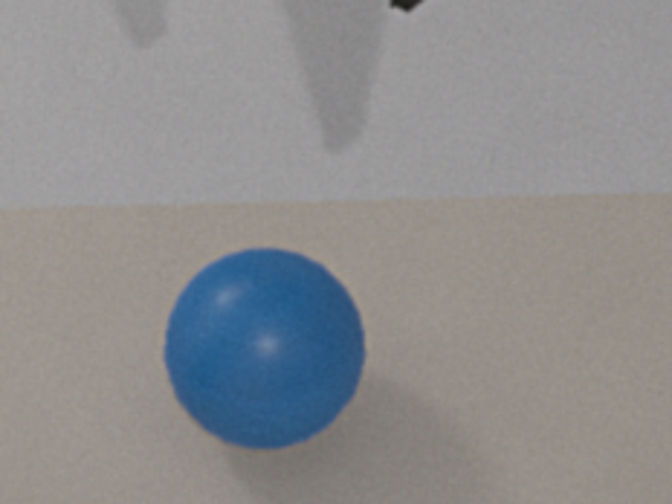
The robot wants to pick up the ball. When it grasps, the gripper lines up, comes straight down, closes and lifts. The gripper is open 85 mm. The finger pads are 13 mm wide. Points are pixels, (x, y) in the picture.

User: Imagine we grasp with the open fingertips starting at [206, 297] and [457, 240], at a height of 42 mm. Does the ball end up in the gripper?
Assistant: No.
